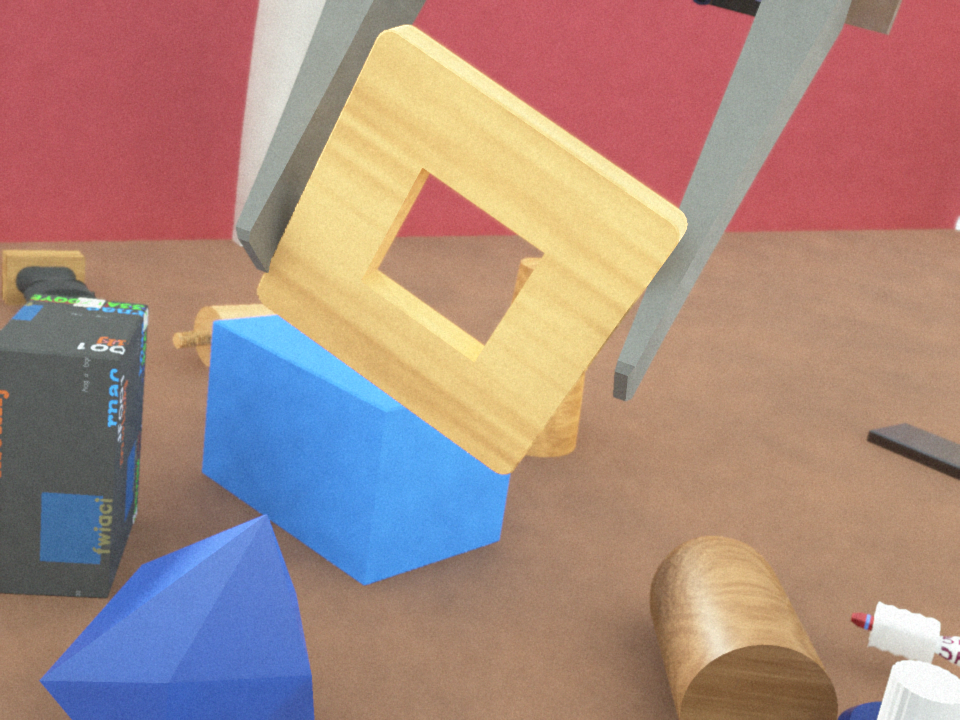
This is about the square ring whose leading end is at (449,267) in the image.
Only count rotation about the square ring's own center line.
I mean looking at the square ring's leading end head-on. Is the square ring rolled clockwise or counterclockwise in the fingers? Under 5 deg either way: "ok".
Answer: clockwise
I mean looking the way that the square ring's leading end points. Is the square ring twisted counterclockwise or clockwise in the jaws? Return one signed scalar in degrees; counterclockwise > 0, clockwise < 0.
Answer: 18
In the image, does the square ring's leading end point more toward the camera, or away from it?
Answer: toward
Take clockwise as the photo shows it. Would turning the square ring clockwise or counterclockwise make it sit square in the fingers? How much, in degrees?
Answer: 18 deg counterclockwise
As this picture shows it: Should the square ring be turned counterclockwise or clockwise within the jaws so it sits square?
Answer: counterclockwise
